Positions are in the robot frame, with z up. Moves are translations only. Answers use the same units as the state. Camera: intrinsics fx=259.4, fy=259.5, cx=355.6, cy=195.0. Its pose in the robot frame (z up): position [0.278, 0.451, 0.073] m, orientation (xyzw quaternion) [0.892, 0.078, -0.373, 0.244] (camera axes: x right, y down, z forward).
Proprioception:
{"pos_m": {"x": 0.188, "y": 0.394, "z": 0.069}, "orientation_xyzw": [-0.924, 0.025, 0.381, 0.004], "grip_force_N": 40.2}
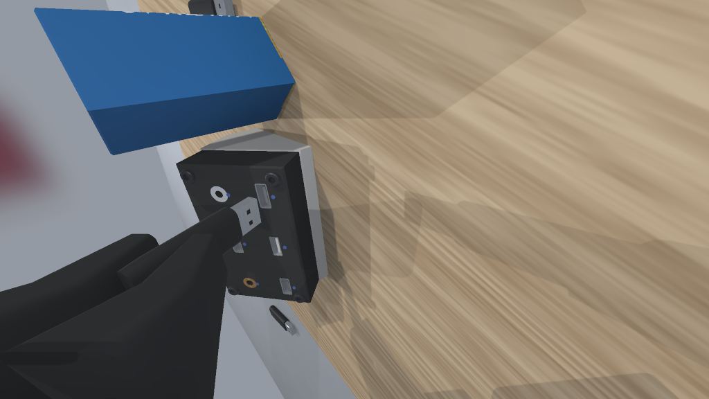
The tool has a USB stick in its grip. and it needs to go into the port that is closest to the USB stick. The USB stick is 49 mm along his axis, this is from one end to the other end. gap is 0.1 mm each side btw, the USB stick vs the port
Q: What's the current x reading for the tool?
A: 0.188 m
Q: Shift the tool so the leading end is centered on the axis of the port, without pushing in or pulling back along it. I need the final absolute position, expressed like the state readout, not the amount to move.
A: {"x": 0.186, "y": 0.394, "z": 0.070}
